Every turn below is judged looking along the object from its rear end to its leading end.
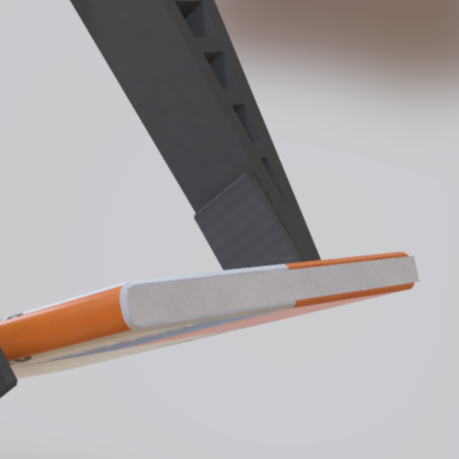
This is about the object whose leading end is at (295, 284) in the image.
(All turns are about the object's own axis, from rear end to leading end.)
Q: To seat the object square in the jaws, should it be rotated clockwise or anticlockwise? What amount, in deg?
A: clockwise, 8°
